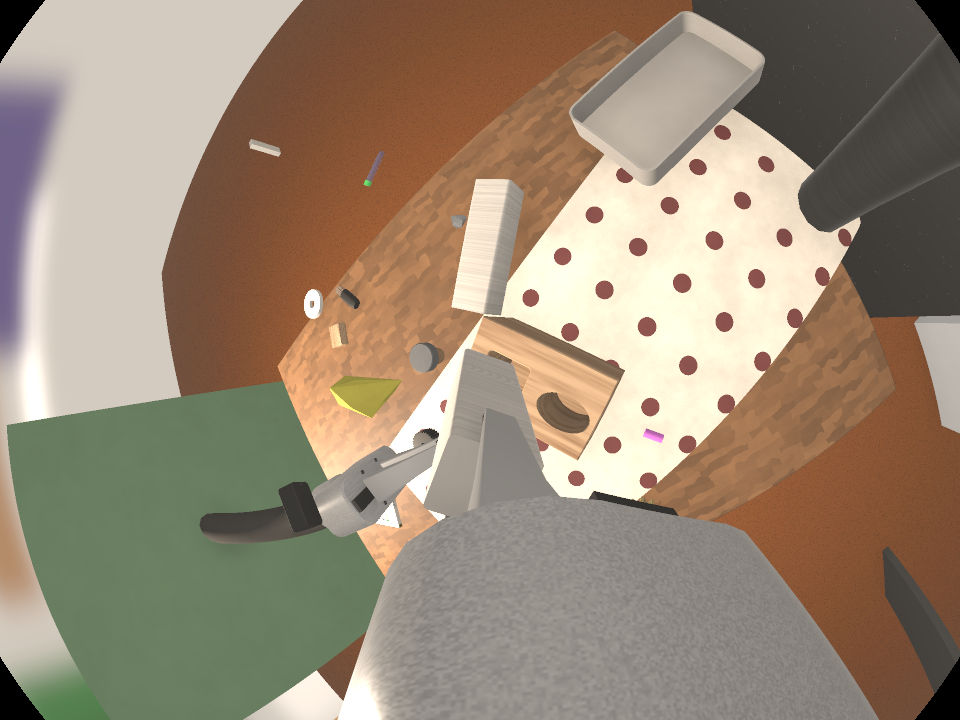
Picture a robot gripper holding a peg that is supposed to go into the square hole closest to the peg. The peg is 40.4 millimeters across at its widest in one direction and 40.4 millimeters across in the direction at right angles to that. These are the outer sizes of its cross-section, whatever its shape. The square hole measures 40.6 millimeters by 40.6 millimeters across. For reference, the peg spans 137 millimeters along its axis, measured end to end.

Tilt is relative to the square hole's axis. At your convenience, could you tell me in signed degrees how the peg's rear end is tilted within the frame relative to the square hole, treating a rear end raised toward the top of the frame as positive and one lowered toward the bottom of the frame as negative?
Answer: -19°
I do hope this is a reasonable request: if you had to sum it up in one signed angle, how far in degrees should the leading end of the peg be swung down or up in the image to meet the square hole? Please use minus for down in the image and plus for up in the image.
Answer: -19°
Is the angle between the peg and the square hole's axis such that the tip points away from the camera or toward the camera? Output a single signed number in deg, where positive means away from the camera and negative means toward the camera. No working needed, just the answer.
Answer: 23
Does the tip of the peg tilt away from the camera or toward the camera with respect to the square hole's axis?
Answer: Away
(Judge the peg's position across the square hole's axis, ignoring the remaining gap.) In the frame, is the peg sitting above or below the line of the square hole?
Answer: Above
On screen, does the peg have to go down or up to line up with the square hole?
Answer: Down
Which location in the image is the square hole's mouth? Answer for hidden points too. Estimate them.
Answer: x=501, y=380
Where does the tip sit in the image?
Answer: x=481, y=380
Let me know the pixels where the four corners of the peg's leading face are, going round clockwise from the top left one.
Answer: x=465, y=347, x=515, y=365, x=496, y=410, x=448, y=394
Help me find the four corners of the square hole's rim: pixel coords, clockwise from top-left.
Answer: x=490, y=349, x=531, y=369, x=512, y=411, x=474, y=390
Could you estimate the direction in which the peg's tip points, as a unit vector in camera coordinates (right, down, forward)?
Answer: [0.00, -0.27, 0.96]
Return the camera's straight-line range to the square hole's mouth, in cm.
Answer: 30.3 cm
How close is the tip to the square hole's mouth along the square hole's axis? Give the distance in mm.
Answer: 36 mm
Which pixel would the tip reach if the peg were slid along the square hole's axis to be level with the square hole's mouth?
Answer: x=500, y=374
